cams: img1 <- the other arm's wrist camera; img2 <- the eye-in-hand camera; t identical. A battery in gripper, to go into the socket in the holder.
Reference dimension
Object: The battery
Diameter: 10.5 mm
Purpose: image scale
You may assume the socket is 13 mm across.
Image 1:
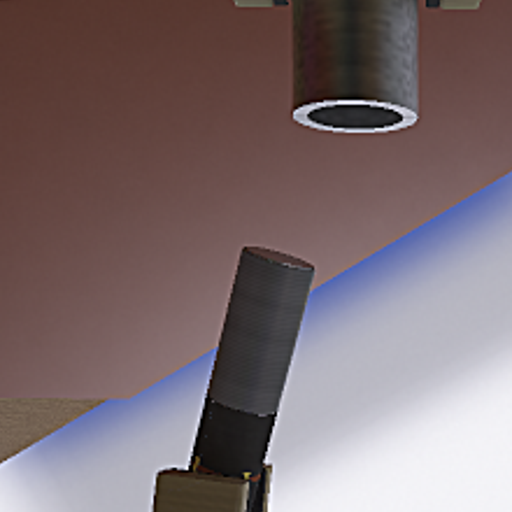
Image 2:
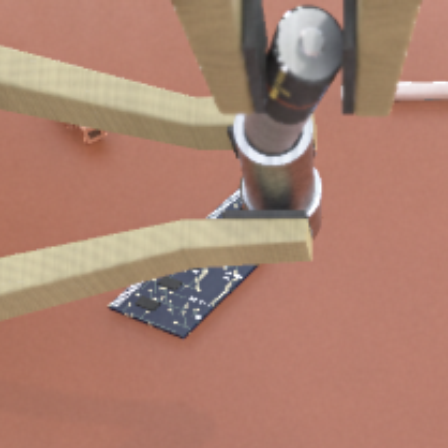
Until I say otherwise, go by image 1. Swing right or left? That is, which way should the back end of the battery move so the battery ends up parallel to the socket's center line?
Right

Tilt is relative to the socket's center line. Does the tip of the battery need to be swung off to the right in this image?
No.

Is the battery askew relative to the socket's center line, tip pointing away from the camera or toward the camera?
Toward

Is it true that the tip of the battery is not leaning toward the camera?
No

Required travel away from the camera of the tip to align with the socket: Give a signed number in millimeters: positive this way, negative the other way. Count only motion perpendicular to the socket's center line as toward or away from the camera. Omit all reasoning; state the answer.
-2.3

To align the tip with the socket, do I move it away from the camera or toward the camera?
Toward
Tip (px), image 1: (279, 256)
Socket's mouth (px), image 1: (355, 117)
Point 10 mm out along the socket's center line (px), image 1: (355, 193)
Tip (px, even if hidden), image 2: (271, 125)
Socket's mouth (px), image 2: (273, 128)
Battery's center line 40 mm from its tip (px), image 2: (306, 53)
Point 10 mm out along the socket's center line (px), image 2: (269, 100)
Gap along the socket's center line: 18.5 mm
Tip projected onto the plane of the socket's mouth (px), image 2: (277, 175)
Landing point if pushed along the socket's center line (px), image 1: (278, 119)
